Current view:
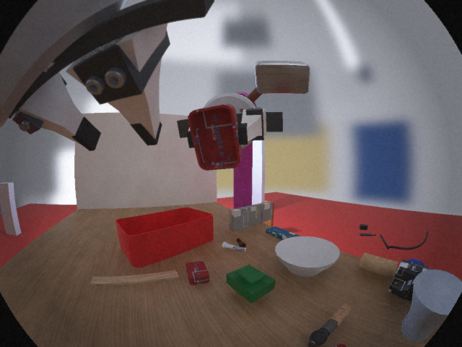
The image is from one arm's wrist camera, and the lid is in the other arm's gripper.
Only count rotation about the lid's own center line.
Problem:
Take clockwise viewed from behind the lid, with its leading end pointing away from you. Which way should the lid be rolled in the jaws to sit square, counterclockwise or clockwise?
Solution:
counterclockwise
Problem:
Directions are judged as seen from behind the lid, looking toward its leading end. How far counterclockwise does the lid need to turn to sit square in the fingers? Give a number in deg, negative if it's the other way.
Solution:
+3
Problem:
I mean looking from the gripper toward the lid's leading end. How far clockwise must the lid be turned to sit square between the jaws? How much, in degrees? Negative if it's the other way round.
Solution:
-3
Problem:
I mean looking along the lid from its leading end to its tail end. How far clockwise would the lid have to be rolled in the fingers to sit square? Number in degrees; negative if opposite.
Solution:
+3
